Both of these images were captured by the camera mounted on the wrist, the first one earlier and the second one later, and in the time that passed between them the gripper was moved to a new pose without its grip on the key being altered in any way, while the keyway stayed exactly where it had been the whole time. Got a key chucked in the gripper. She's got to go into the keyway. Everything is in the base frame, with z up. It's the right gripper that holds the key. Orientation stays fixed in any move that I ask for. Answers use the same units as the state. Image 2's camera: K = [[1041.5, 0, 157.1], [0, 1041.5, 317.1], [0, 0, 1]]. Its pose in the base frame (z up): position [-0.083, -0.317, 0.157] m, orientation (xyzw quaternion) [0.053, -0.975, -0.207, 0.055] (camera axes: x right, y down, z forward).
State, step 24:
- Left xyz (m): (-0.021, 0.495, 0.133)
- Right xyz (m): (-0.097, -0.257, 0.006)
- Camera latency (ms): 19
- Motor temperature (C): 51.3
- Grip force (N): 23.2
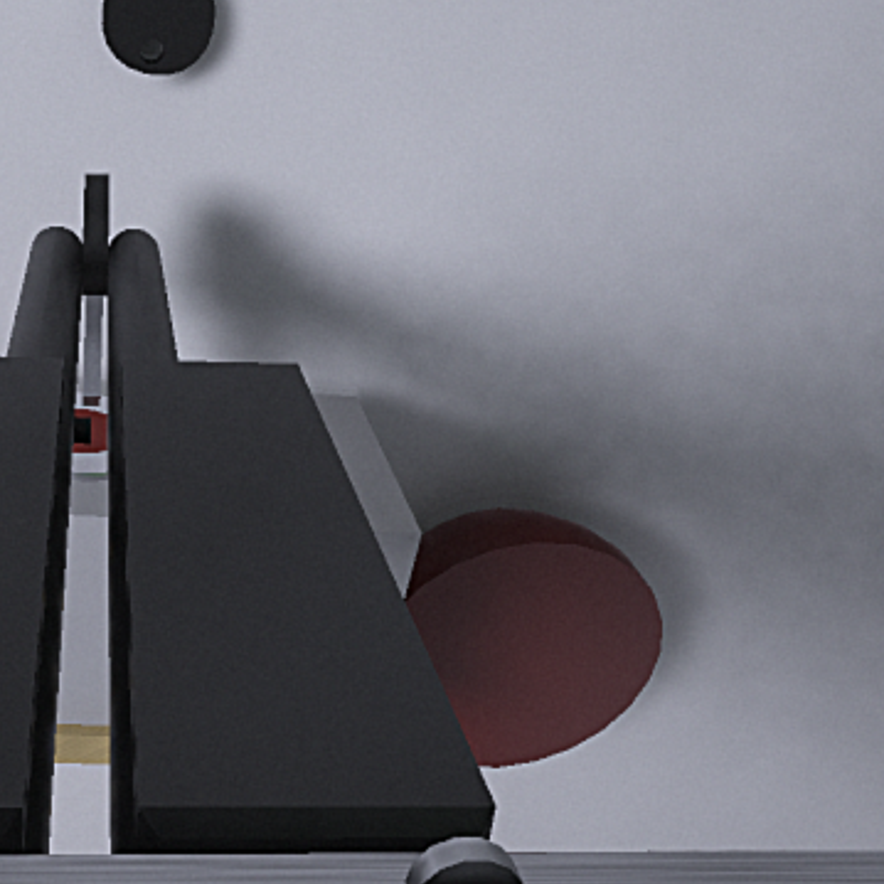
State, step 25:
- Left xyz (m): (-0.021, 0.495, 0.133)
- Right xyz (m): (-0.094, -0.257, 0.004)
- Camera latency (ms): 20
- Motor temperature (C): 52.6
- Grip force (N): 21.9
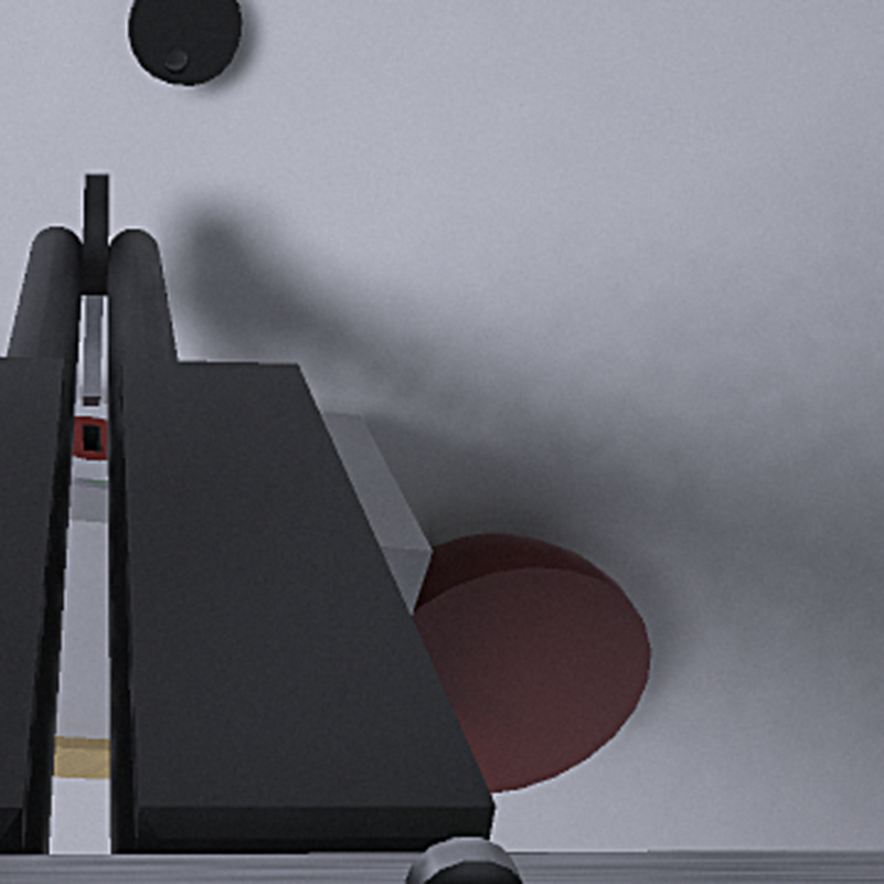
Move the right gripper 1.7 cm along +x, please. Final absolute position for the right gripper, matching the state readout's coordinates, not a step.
(-0.077, -0.257, 0.004)
